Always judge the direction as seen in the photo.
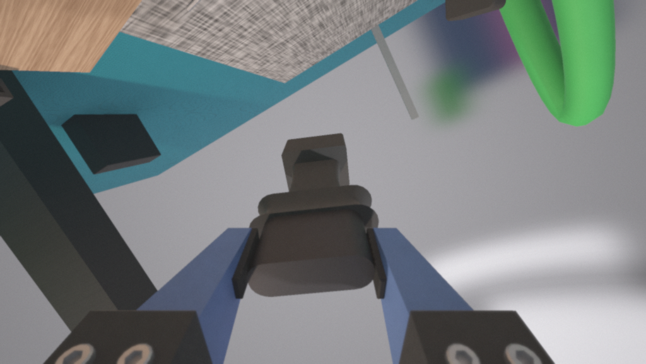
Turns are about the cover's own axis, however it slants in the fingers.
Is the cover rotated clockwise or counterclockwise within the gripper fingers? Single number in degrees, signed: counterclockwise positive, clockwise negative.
7
